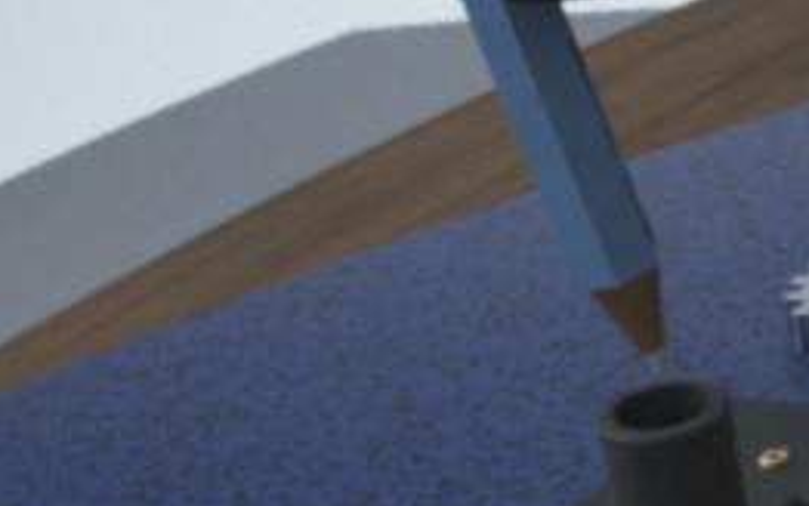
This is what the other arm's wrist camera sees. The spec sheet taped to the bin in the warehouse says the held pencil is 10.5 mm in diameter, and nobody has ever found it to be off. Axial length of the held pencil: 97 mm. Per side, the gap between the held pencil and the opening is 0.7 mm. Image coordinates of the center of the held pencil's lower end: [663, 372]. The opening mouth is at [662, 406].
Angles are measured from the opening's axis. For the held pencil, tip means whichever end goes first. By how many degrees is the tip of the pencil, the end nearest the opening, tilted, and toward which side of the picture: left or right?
12.0° to the right

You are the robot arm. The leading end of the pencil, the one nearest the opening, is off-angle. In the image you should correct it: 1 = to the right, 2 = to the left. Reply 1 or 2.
2

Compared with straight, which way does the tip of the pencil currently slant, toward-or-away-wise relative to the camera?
Toward the camera

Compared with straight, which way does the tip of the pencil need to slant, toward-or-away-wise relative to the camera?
Away from the camera

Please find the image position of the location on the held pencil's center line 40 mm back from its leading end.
[530, 49]

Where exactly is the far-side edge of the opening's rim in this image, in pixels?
[658, 386]

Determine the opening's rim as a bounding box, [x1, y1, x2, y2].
[611, 384, 712, 430]

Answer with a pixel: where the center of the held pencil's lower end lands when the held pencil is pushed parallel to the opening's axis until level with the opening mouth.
[669, 403]

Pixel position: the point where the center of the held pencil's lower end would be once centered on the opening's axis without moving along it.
[656, 375]
